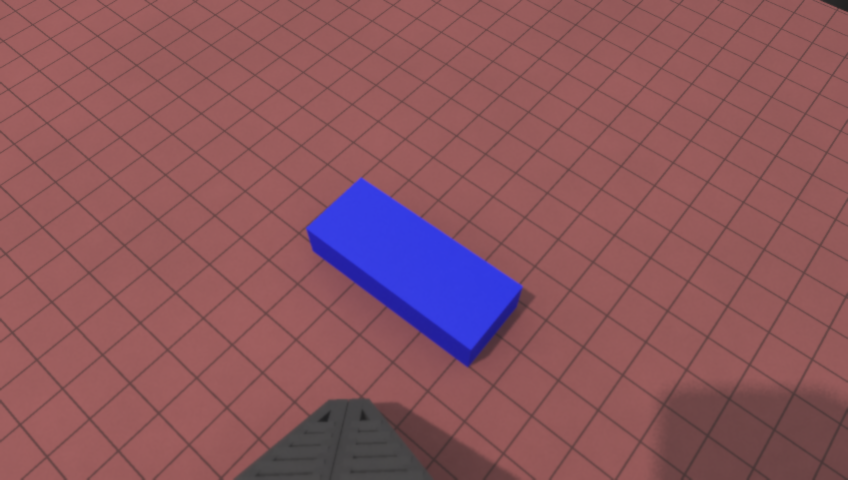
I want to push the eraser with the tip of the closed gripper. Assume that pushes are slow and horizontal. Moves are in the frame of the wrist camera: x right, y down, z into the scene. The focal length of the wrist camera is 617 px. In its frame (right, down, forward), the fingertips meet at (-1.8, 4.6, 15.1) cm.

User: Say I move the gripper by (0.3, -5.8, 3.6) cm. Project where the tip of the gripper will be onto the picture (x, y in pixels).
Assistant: (374, 198)

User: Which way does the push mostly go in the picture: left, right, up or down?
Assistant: up

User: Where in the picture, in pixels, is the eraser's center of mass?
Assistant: (411, 267)

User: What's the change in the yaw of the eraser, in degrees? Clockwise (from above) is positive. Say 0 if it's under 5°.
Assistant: 32

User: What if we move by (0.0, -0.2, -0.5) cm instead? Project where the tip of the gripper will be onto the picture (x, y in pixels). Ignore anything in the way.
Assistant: (348, 426)
